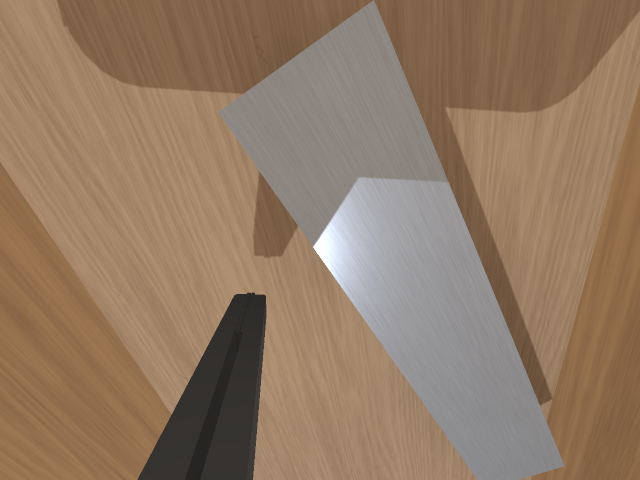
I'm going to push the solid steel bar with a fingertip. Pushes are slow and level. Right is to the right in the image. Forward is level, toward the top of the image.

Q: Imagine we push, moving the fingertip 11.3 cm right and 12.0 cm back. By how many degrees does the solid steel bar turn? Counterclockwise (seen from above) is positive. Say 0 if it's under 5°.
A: 0
